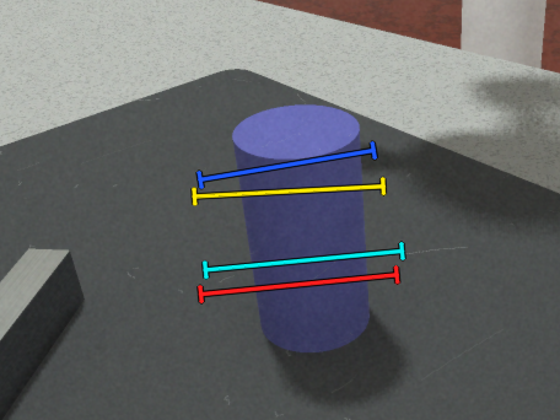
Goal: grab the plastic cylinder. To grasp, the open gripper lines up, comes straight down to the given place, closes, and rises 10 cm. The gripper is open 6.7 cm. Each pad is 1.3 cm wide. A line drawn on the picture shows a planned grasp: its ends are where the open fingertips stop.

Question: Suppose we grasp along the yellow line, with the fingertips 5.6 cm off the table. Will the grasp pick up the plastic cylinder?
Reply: Yes
